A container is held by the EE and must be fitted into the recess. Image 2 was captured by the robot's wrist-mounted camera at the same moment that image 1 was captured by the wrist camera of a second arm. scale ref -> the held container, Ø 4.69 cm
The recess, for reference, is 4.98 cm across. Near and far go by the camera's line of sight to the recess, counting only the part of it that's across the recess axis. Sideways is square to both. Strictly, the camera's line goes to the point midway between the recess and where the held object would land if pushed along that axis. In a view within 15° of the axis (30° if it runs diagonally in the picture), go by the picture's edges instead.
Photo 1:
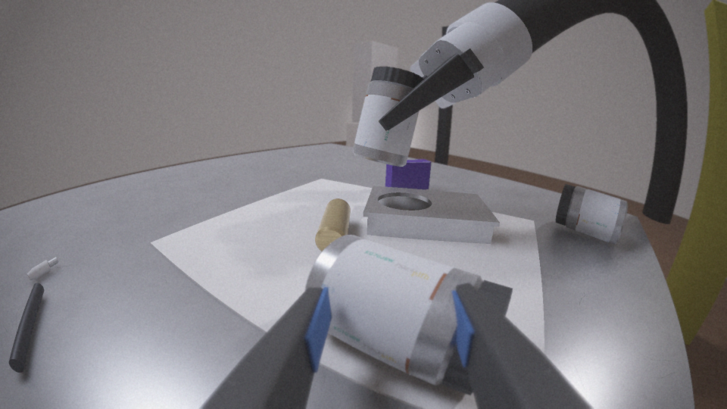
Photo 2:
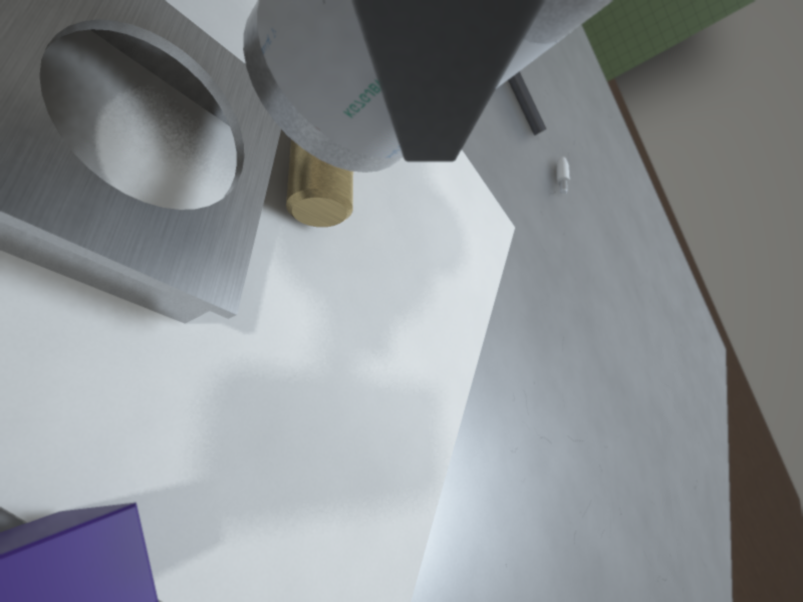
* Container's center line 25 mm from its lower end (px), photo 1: [385, 131]

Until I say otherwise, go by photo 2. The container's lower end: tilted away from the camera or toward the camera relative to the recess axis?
Away

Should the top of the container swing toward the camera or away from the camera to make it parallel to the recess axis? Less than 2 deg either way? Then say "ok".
Away
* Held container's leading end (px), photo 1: [378, 160]

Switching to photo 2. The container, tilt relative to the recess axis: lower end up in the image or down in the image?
Down
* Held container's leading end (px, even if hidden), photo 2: [334, 85]
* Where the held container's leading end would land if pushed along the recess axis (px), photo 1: [376, 200]
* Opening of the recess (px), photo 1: [404, 200]
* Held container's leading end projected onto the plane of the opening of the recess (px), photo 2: [247, 154]
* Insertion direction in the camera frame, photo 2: [-0.74, 0.28, 0.61]
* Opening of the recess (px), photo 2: [156, 115]
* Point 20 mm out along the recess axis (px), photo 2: [197, 71]

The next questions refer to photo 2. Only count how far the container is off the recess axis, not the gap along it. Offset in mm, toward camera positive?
-14.6 mm

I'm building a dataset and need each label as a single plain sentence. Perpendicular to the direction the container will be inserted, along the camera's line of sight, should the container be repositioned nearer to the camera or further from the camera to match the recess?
It should be repositioned nearer to the camera.

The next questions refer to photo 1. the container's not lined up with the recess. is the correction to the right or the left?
to the right

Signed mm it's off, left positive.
25.3 mm
